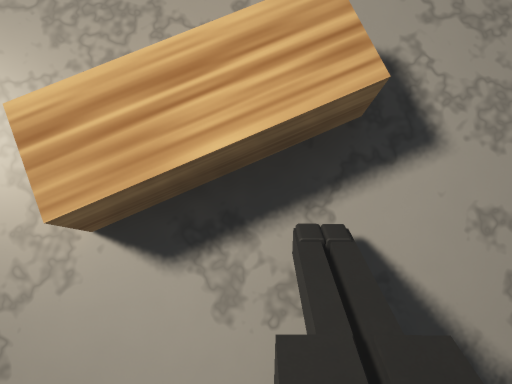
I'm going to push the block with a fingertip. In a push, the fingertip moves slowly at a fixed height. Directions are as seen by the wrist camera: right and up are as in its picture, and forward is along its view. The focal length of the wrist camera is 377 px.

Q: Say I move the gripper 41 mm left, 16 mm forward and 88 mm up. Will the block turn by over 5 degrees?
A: Yes

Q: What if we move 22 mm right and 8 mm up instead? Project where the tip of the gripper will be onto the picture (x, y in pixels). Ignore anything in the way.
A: [370, 221]
